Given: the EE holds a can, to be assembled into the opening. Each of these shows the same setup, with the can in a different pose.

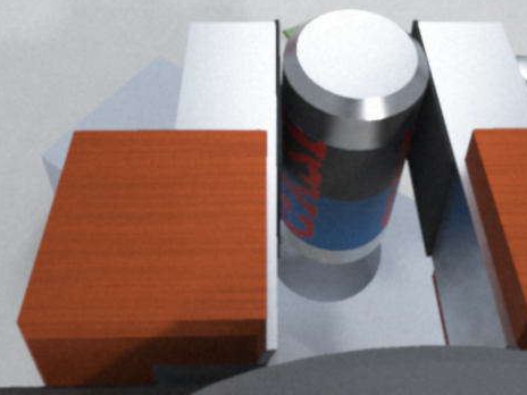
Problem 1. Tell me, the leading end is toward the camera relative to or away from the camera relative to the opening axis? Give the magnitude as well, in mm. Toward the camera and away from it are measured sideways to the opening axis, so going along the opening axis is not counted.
5.0 mm toward
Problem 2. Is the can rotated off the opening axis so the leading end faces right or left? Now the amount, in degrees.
2° left
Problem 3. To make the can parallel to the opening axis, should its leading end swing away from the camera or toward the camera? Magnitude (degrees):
1° toward
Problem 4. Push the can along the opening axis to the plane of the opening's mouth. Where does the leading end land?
[324, 268]

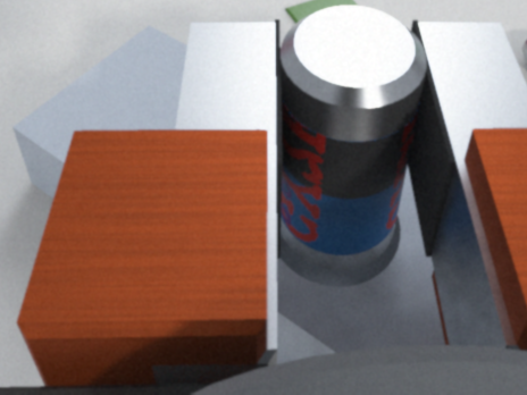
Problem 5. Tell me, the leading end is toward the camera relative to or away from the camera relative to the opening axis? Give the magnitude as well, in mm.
0.4 mm away
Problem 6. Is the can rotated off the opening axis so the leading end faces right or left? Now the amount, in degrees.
0°
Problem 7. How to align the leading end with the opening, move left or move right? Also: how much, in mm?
0.1 mm left
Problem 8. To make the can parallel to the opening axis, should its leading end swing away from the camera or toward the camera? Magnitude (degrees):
0°
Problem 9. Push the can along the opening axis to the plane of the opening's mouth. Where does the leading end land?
[335, 222]

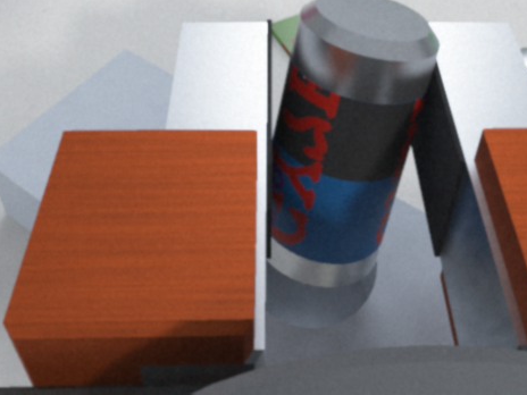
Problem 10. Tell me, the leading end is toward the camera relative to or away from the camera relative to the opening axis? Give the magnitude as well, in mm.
2.4 mm toward
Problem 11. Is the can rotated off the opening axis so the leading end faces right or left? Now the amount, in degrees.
8° left
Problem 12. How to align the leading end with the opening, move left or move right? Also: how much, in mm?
0.3 mm left
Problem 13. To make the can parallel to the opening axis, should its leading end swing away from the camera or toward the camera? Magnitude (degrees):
18° away
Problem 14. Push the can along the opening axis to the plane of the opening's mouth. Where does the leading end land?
[311, 272]

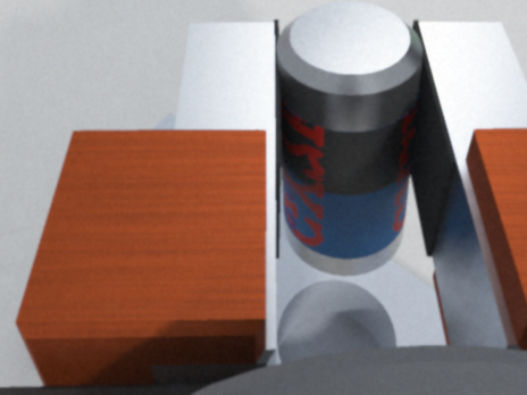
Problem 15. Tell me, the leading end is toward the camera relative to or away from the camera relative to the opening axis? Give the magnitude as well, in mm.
6.8 mm away
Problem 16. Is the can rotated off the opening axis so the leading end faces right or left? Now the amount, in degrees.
4° right
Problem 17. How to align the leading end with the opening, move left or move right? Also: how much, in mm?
1.8 mm right
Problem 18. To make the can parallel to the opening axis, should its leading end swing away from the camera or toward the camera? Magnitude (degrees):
7° away
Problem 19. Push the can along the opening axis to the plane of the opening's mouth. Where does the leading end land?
[333, 303]

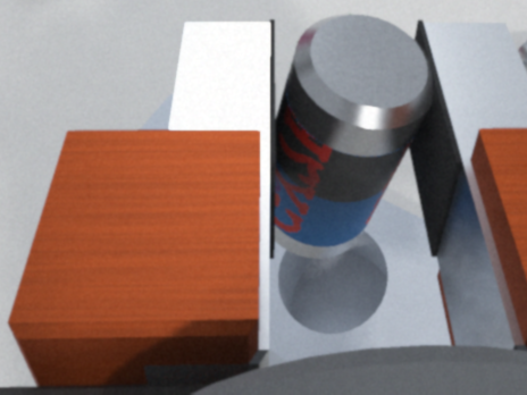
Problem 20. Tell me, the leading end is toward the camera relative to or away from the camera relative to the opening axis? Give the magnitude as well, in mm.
0.6 mm away
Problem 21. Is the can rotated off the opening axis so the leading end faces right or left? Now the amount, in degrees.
20° left
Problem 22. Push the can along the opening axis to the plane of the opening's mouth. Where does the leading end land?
[331, 271]

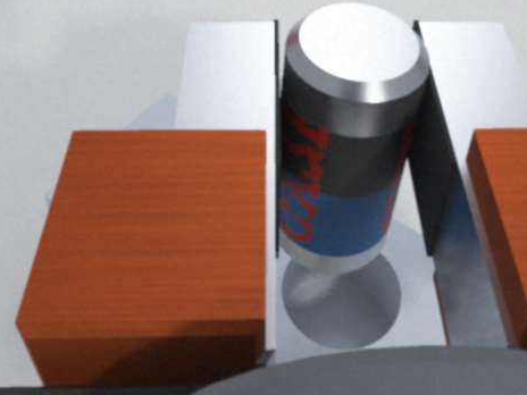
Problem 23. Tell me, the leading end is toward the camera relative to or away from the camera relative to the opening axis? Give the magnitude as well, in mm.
0.9 mm toward
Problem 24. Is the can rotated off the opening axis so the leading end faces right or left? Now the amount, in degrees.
3° left
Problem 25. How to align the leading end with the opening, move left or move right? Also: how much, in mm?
3.8 mm right
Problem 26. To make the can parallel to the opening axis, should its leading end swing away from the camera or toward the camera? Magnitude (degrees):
1° away
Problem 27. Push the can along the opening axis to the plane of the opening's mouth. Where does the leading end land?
[322, 290]

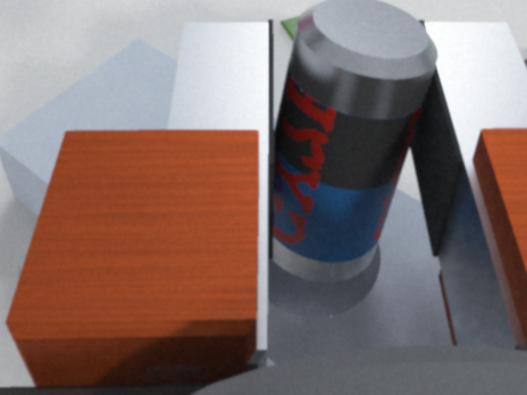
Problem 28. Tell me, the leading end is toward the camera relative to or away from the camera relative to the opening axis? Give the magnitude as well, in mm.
0.1 mm away
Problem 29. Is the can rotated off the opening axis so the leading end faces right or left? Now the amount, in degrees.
8° left
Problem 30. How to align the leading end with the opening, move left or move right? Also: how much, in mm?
0.1 mm right
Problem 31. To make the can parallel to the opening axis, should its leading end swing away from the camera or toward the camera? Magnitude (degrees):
11° away
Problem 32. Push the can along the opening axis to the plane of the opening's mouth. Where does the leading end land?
[313, 250]

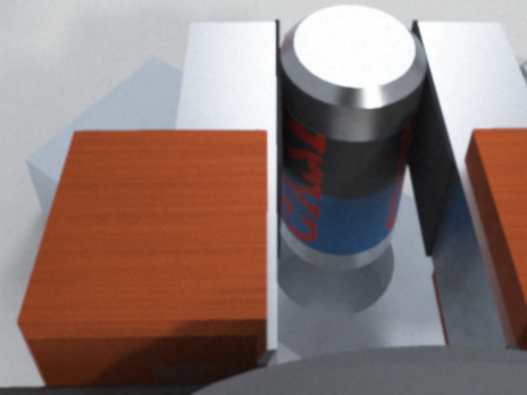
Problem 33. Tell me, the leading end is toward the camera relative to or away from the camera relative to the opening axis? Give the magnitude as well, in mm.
0.0 mm
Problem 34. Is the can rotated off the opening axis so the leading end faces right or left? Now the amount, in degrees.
0°
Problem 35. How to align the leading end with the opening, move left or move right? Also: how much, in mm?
0.0 mm
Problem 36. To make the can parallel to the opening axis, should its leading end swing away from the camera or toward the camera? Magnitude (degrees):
0°
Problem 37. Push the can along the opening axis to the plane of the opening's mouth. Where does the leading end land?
[331, 254]
